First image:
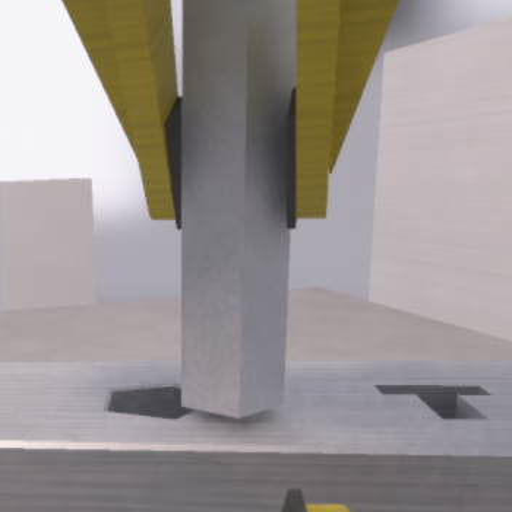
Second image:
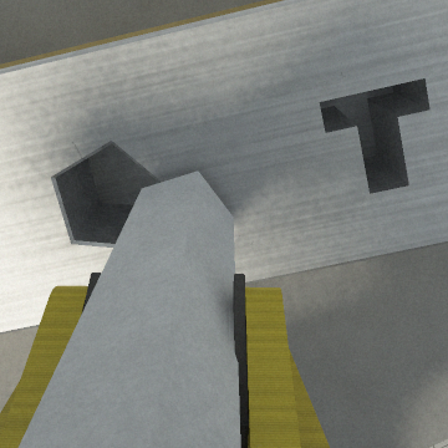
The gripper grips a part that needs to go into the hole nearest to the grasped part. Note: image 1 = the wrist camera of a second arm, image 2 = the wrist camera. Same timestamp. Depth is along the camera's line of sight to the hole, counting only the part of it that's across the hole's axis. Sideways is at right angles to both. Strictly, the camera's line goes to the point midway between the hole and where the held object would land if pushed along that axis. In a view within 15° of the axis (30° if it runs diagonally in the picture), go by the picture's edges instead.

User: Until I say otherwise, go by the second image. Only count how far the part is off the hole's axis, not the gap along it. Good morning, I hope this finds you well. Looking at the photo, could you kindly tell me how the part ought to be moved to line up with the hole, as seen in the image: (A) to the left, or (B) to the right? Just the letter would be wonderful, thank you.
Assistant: A

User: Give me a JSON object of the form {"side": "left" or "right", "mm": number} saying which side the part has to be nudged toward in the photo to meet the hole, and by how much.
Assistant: {"side": "left", "mm": 14}

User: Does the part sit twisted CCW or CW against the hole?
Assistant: It sits twisted 13° CW.

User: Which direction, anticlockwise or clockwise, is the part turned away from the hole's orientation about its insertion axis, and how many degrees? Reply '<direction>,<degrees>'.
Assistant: clockwise,13

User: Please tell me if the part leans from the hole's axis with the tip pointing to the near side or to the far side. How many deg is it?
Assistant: 0°
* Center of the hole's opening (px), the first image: [155, 399]
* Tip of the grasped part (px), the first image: [229, 400]
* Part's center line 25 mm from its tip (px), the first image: [232, 264]
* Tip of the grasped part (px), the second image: [183, 216]
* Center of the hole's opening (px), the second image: [108, 200]
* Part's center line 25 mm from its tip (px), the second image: [170, 274]
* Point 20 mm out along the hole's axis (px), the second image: [83, 239]
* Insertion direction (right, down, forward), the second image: [0.03, -0.23, 0.97]
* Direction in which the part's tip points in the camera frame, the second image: [0.03, -0.23, 0.97]
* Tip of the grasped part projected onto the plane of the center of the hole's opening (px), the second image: [183, 213]
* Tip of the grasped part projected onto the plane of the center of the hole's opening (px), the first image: [229, 409]

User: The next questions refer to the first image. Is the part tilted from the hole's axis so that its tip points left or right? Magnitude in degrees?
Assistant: 0°
